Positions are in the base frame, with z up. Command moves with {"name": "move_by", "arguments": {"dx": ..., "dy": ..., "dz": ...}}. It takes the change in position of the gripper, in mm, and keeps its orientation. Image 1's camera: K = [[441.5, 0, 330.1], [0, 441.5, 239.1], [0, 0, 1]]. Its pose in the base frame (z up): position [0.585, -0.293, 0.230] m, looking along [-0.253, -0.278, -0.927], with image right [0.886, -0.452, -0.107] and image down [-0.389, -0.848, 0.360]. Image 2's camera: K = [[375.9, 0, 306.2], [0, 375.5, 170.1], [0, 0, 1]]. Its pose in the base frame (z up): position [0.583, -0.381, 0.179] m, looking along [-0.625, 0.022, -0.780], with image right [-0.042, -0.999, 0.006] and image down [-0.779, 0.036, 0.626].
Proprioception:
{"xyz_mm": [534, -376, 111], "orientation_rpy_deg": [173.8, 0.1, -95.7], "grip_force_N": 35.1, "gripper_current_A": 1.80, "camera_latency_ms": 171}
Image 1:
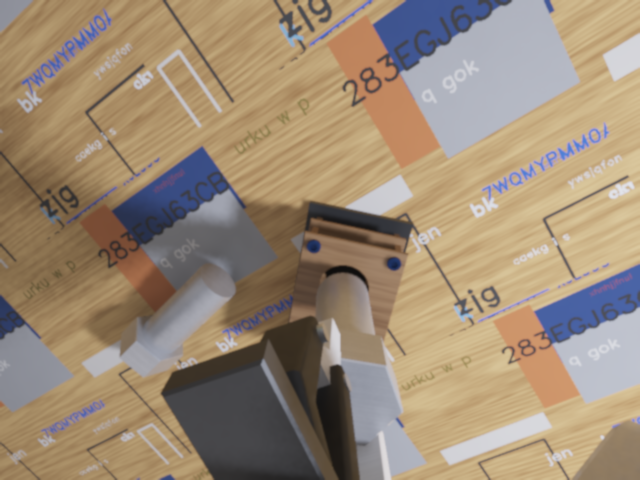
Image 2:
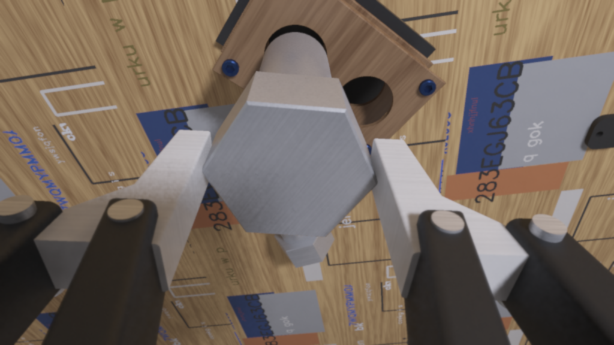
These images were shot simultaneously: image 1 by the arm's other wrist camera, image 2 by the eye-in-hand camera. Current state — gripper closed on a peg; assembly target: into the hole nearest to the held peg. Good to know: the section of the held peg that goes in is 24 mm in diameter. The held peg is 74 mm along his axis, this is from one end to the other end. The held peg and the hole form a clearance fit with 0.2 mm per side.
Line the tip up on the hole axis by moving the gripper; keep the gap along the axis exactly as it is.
{"name": "move_by", "arguments": {"dx": 0, "dy": 0, "dz": 0}}
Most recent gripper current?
1.80 A
